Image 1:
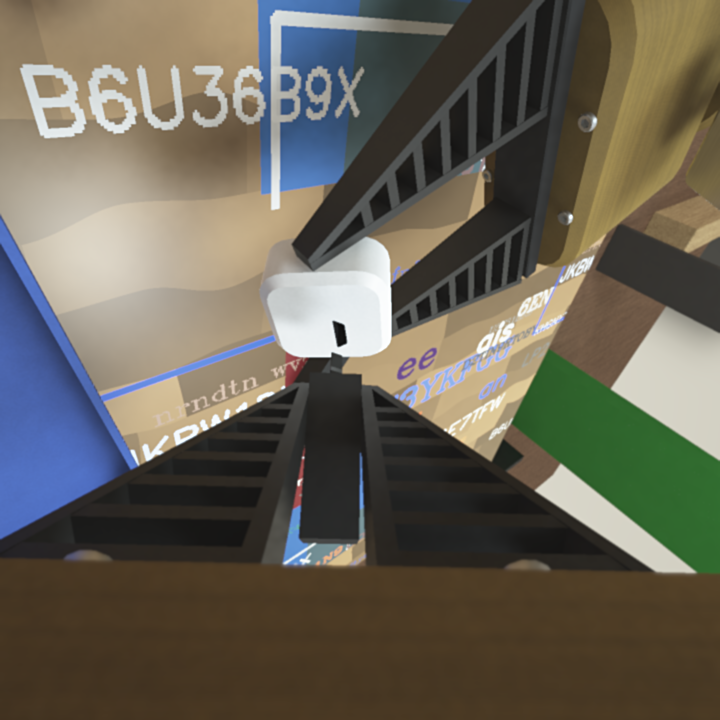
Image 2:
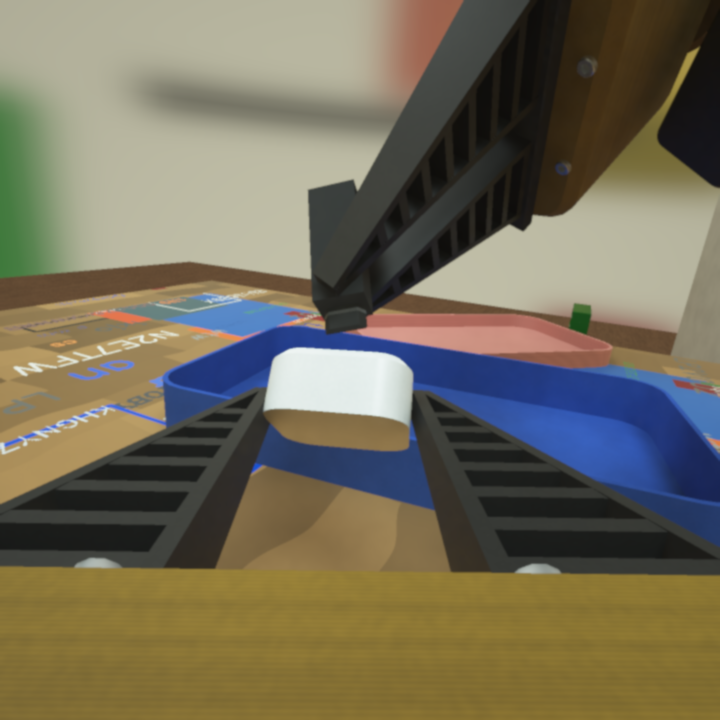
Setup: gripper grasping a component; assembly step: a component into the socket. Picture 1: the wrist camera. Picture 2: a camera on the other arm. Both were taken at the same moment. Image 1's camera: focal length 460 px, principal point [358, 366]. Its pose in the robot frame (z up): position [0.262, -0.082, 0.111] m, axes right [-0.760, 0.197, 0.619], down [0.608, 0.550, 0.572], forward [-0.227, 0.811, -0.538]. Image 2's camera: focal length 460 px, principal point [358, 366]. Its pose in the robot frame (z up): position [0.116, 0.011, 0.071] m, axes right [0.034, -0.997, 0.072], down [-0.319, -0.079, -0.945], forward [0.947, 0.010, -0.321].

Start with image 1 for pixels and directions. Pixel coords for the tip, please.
[336, 361]

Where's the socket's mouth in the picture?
[340, 334]

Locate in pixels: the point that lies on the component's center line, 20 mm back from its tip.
[333, 433]

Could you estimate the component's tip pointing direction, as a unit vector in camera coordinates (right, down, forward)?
[0.02, -0.90, 0.43]

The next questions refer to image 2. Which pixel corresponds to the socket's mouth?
[329, 368]

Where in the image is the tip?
[345, 329]

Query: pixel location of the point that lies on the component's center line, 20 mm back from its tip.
[340, 267]

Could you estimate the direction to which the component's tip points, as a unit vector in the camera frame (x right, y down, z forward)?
[0.07, 0.92, -0.39]

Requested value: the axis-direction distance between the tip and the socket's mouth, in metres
0.012

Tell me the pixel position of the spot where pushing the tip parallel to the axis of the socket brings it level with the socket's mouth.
[339, 369]

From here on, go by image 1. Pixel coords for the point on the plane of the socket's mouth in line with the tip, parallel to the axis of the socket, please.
[339, 328]

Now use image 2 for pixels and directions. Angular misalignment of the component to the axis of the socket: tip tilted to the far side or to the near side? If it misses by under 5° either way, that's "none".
none

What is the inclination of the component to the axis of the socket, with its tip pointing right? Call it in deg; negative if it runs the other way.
10

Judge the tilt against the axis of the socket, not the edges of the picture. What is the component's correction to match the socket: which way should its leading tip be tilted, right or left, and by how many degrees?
Left, 10 degrees

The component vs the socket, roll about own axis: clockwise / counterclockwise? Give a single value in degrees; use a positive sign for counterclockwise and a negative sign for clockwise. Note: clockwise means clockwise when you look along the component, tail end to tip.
-7

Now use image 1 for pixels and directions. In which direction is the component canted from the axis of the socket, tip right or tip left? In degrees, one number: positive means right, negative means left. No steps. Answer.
-2

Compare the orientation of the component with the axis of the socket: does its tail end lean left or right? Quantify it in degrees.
2° right
